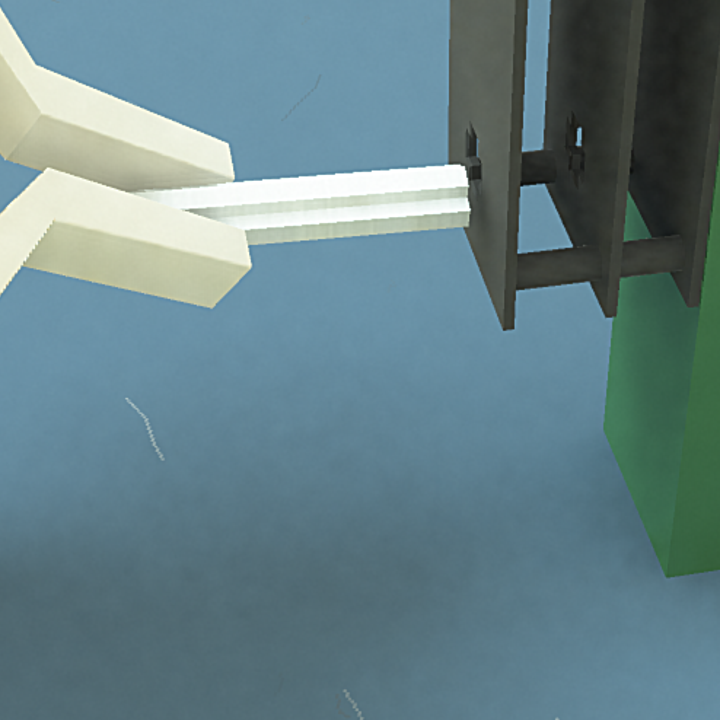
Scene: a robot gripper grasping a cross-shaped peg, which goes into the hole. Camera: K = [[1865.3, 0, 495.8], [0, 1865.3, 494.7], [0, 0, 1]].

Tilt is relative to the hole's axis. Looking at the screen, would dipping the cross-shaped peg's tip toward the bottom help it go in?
No

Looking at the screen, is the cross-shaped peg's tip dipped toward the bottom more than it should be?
Yes

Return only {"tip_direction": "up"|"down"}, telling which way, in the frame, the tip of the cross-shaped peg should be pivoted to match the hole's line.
{"tip_direction": "up"}

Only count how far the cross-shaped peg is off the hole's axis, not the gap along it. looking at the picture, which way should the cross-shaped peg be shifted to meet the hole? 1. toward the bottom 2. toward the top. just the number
2

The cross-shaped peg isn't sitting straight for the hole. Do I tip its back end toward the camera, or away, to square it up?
Toward

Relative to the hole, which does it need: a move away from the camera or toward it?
away

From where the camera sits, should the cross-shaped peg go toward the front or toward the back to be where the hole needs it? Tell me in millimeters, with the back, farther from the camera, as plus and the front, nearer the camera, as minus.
+3.3 mm
